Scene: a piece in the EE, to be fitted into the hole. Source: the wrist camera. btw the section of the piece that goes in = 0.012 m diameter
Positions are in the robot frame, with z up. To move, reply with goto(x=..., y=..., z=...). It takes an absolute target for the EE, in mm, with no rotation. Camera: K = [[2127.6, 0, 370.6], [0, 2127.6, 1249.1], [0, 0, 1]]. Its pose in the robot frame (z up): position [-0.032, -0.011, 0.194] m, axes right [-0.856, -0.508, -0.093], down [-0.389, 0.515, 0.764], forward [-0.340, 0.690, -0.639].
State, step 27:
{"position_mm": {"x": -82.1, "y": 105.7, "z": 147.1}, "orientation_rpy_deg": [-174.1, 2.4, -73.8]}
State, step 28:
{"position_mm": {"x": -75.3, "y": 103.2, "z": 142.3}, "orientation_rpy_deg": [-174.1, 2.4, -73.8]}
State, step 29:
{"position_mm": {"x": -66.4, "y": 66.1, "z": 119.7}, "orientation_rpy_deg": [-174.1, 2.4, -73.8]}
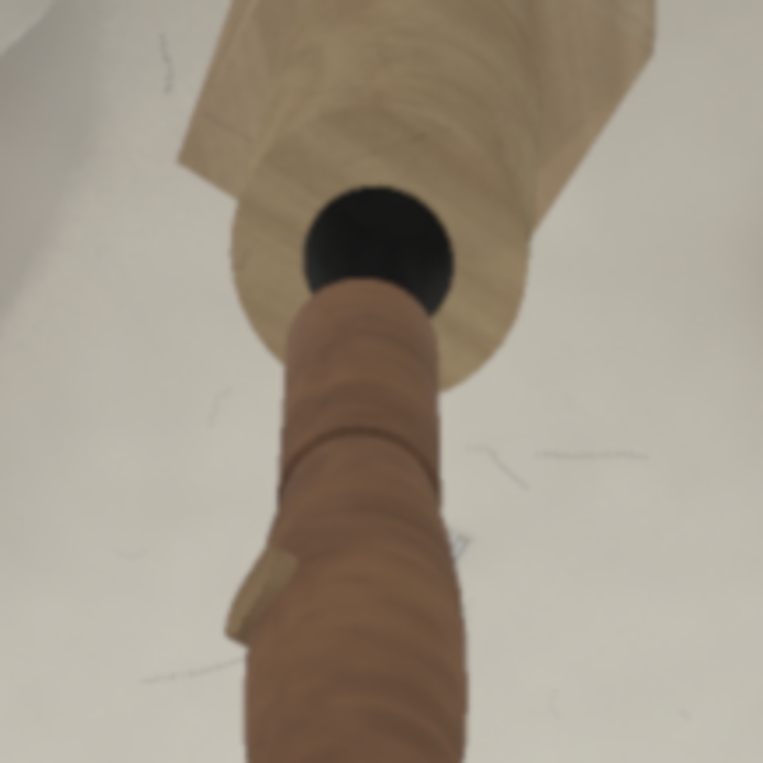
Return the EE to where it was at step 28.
goto(x=-75.3, y=103.2, z=142.3)

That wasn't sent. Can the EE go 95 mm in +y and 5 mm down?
goto(x=-66.4, y=161.1, z=114.7)
